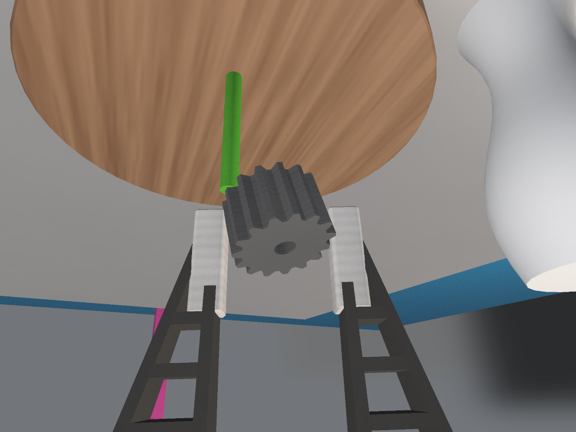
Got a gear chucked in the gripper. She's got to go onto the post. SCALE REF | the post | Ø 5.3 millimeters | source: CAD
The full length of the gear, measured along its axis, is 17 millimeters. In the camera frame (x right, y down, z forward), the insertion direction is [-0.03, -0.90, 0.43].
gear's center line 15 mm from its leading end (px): [283, 242]
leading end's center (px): [270, 197]
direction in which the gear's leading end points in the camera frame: [-0.24, -0.77, 0.59]
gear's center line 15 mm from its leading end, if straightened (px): [271, 249]
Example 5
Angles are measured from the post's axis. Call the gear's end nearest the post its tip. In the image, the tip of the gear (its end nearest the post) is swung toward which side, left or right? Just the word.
left
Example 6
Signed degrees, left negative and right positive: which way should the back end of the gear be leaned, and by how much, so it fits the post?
-11°
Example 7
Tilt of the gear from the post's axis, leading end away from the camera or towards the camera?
away
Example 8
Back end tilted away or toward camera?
toward
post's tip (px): [229, 190]
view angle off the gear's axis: 50°
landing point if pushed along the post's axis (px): [270, 184]
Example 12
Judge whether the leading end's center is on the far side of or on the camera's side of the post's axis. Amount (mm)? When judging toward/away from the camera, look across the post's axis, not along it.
camera's side, 3.5 mm
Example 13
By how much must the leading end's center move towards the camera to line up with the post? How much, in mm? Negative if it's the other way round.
-3.5
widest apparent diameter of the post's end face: 19 px
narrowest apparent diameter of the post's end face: 9 px
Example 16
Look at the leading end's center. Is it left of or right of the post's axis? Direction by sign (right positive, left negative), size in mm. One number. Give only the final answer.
11.4
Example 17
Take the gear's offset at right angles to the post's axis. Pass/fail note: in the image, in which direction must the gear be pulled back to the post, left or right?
Left
